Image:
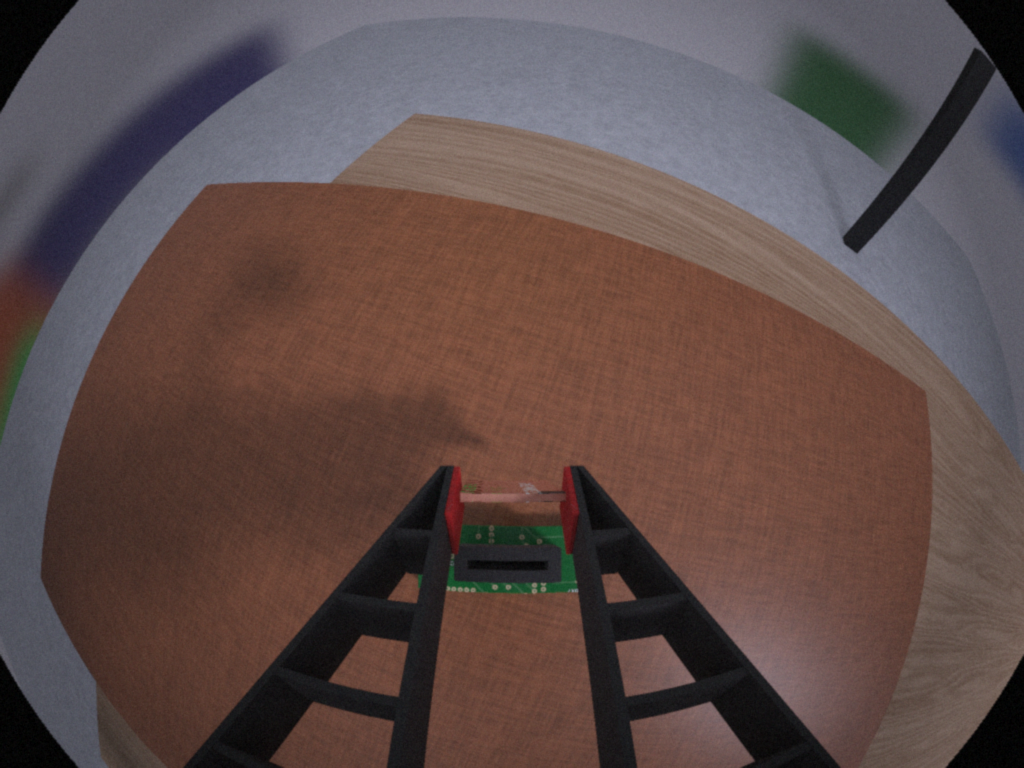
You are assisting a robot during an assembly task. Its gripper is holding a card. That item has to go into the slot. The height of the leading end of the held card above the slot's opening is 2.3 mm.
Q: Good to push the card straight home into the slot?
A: Not yet. Swing the card's rear end 4 degrees left and 11 degrees up in the image, pivoting on its leading end. Move the card 26.0 mm down in the image. Then guide it straight in.
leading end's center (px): (506, 483)
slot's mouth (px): (507, 565)
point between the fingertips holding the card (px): (511, 487)
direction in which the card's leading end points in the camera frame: [-0.06, 0.17, 0.98]
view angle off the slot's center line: 7 degrees
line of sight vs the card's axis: 6 degrees
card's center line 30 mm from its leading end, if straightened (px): (504, 470)
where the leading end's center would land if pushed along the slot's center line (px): (506, 484)
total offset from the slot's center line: 26.0 mm
